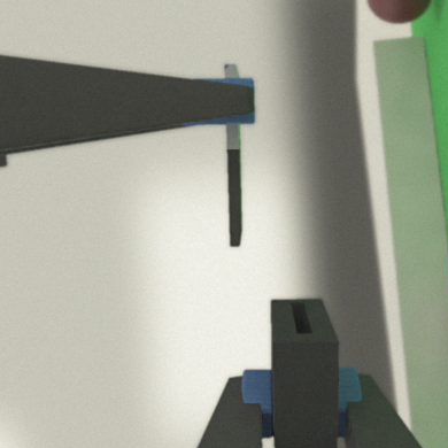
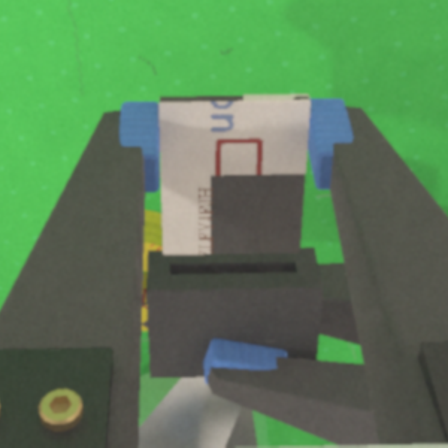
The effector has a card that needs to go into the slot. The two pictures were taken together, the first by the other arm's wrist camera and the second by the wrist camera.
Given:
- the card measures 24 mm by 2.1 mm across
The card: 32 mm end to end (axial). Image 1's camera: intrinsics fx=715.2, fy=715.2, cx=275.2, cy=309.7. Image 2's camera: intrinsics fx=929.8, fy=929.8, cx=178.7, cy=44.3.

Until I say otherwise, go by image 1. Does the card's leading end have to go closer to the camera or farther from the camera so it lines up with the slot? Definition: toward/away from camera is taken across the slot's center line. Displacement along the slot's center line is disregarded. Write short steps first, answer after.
Image 1: leading end at (236, 237), slot at (300, 316)
Image 2: leading end at (231, 250), slot at (232, 268)
Let g be the gap along the axis, d the offset away from image 1's camera, and s the offset to the right in image 1
s ≈ -12.7 mm
In image 1 it looks 15.7 mm out along the axis: 0.97 g + 0.25 d + 0.01 s = 15.7
In image 2 it looks -0.3 mm across the axis (right is positive): -1.0 d - 0.06 s = -0.3
Solving: g = 16.0 mm, d = 1.1 mm
=> Closer

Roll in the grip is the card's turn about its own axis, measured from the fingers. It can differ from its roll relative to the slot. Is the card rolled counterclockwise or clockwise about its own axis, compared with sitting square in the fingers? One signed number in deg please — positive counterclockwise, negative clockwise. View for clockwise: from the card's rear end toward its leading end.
0

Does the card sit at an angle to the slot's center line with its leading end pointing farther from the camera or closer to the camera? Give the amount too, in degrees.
0°
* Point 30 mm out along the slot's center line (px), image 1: (300, 166)
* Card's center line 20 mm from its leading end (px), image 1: (234, 134)
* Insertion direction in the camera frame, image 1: [0.01, 0.97, 0.24]
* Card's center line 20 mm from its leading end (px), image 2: (233, 159)
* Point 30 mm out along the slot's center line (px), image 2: (235, 143)
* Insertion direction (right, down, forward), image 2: [0.02, 0.87, 0.50]
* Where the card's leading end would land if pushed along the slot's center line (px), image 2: (230, 316)
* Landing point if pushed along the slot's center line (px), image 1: (238, 316)
